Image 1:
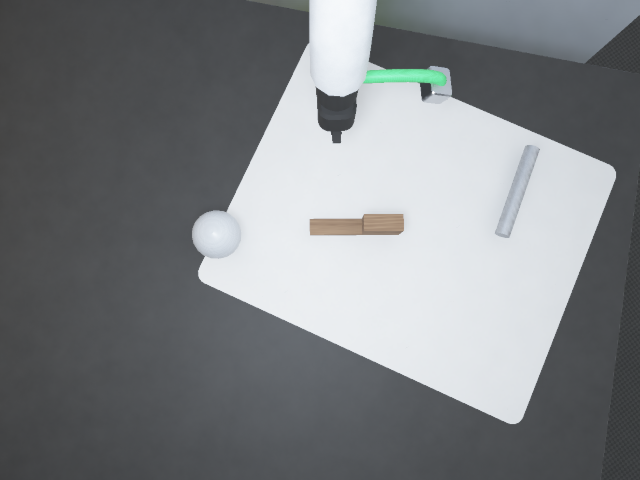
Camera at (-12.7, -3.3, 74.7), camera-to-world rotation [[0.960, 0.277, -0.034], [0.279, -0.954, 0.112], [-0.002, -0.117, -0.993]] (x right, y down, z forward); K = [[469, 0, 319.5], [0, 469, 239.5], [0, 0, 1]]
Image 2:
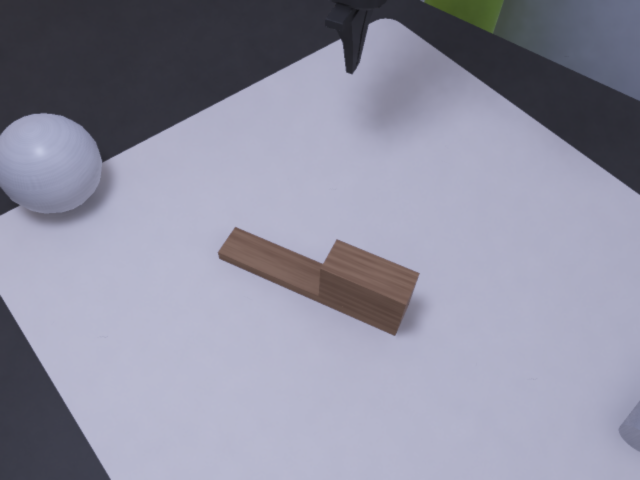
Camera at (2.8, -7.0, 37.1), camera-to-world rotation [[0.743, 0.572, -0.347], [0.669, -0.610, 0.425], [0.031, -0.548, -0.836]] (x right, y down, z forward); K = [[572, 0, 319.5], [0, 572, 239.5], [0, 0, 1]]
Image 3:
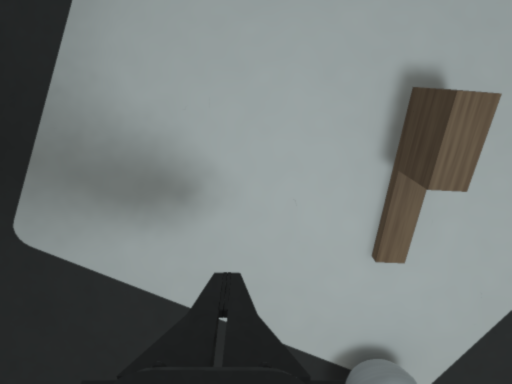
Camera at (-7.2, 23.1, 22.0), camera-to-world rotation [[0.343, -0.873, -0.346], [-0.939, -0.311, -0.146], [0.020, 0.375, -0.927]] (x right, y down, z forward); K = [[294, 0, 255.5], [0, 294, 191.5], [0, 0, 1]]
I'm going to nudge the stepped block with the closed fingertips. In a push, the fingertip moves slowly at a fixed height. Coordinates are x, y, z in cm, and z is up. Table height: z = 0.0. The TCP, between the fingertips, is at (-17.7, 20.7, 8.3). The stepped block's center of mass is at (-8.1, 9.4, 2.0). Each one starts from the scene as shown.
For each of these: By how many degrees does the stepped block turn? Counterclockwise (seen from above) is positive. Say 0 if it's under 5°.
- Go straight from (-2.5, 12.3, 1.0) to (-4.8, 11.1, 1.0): 0
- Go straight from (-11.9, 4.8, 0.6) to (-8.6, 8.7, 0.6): -8
